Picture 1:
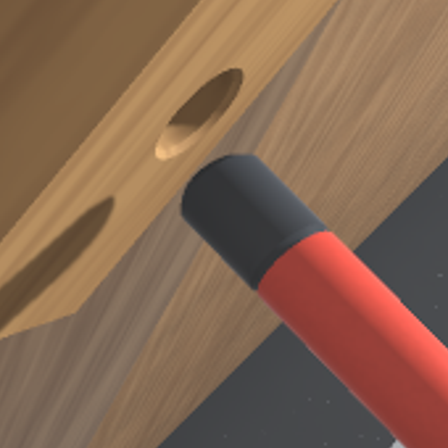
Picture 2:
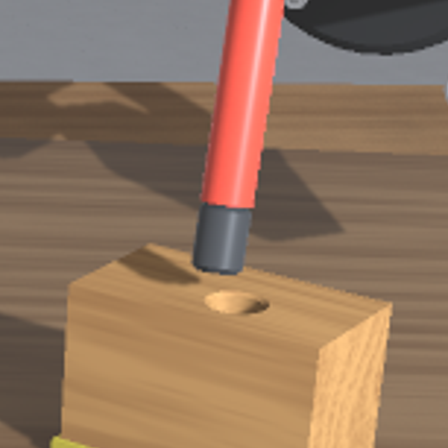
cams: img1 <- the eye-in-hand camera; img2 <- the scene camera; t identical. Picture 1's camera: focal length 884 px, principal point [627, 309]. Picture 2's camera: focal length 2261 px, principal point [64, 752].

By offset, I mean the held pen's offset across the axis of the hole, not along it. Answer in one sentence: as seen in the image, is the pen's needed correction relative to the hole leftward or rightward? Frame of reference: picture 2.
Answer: Its needed correction is rightward.
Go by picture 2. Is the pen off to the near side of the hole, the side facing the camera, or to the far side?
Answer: far
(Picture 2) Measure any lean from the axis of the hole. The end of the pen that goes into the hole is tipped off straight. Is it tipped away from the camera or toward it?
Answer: toward
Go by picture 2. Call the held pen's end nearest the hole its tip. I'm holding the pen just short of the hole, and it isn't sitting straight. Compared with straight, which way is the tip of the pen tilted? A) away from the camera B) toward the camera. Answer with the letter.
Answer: B
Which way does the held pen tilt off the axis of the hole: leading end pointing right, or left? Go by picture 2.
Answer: left
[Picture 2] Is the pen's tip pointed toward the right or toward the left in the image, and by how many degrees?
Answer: Toward the left, 4°
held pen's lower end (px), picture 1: [214, 181]
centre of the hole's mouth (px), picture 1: [200, 114]
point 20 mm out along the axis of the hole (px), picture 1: [371, 254]
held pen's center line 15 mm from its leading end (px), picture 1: [323, 291]
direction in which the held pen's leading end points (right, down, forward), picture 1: [-0.71, -0.71, 0.06]
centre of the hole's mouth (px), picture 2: [236, 302]
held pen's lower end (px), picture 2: [216, 272]
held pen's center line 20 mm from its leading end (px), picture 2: [234, 152]
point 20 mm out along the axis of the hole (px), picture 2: [247, 187]
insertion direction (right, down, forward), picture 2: [-0.05, 0.85, 0.52]
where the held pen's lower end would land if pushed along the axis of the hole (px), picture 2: [213, 298]
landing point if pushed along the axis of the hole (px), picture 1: [174, 148]
